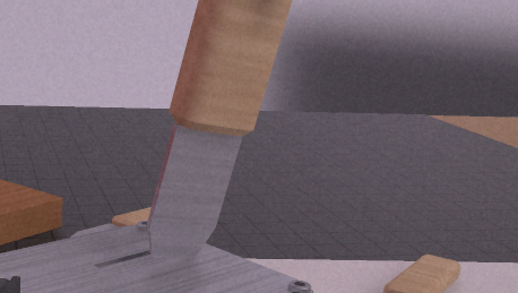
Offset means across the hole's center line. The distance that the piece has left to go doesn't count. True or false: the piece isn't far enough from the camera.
True
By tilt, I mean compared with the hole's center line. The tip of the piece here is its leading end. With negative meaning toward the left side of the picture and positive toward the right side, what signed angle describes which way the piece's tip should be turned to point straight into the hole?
+11.5°
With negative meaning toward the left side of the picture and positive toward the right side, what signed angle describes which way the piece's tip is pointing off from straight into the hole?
-11.5°
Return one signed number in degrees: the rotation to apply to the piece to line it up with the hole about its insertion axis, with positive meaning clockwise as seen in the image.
-8.7
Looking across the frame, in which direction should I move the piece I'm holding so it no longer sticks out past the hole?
To the left.
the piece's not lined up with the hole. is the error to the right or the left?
to the right
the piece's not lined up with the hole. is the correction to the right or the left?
to the left
